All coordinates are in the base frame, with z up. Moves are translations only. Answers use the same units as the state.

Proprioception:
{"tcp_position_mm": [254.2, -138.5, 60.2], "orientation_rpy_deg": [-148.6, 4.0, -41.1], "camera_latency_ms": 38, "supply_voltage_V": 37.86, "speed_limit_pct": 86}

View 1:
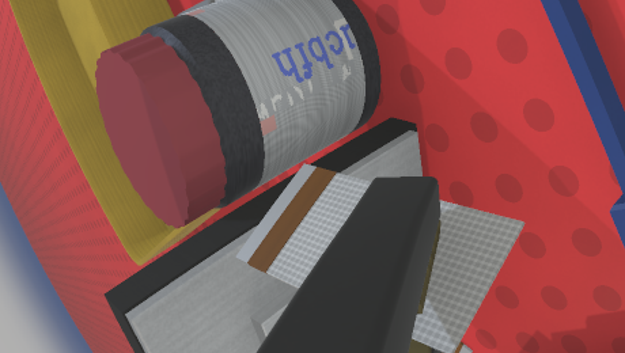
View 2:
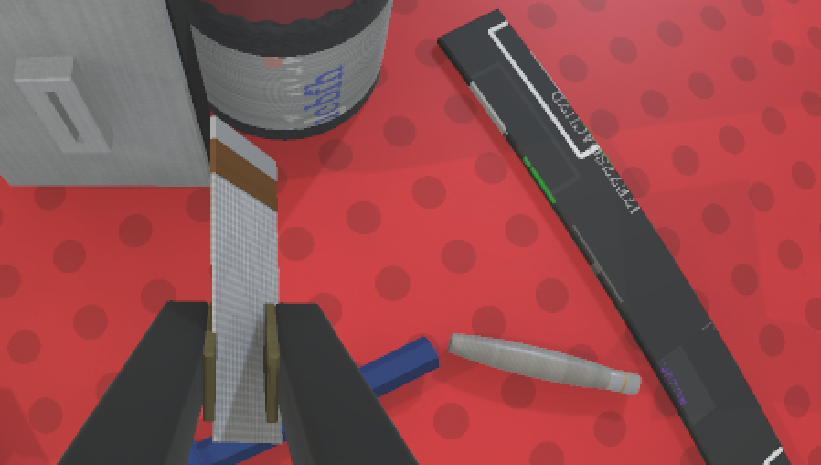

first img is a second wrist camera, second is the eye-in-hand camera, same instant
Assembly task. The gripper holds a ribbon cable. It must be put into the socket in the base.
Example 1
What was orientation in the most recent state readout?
[-148.6, 4.0, -41.1]
